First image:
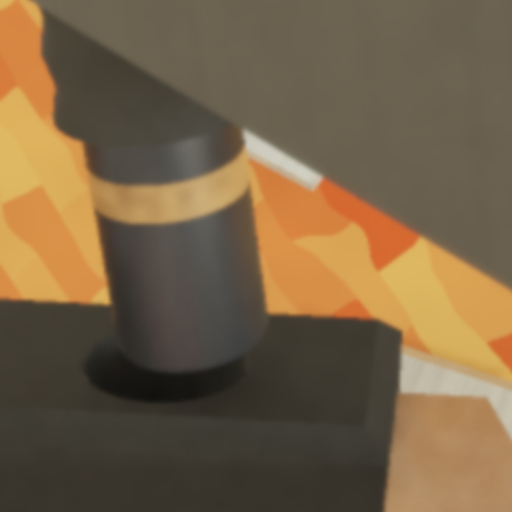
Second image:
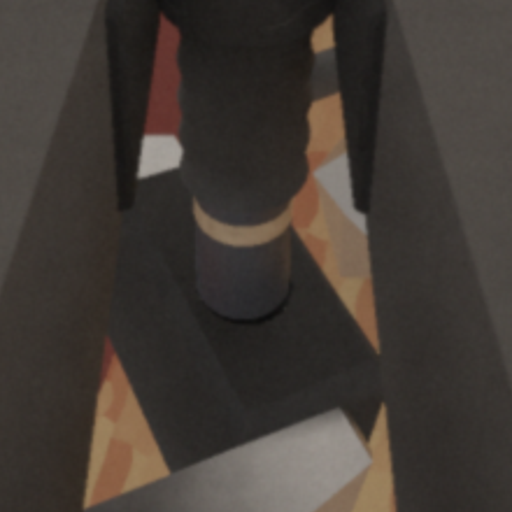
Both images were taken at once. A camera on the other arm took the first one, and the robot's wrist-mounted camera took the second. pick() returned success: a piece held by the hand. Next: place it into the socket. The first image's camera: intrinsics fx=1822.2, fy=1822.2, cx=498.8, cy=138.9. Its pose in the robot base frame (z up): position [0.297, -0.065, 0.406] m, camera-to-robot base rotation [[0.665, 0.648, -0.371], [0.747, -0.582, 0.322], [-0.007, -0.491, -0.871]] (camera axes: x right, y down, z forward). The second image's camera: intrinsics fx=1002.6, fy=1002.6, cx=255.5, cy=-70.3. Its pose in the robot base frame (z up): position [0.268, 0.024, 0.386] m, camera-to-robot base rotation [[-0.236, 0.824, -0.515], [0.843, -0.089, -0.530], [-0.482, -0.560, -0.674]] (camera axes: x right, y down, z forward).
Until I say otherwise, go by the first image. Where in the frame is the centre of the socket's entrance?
(165, 362)

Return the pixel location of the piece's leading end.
(193, 333)

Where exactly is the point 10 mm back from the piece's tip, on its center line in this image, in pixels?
(175, 215)

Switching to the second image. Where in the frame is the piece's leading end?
(242, 282)

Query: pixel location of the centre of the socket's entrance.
(244, 280)

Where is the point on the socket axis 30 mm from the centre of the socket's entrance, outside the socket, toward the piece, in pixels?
(278, 109)

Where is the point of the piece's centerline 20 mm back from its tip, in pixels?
(244, 158)

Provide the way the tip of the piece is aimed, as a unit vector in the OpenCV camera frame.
[-0.02, 0.88, 0.48]

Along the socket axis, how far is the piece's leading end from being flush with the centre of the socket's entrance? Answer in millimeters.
4 mm

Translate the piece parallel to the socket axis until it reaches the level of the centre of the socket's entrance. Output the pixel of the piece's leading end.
(239, 301)

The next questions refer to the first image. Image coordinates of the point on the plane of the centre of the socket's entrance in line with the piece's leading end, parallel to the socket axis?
(193, 376)

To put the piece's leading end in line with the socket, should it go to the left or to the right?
left

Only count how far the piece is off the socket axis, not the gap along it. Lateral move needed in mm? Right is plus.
-2 mm

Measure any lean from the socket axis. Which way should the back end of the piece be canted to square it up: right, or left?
It should be canted right.

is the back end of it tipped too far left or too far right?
left

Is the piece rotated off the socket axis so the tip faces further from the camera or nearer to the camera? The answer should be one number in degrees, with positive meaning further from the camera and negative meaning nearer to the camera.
3

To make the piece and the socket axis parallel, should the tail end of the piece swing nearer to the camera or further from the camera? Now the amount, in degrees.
3 degrees further

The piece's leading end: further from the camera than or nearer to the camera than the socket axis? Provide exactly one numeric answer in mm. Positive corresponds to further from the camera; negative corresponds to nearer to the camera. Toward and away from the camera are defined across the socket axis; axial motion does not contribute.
-2

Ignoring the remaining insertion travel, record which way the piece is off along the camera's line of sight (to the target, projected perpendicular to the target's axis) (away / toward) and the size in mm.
Toward, 2 mm

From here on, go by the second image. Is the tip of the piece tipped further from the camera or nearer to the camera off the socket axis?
nearer

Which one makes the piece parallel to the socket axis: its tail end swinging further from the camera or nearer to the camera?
nearer
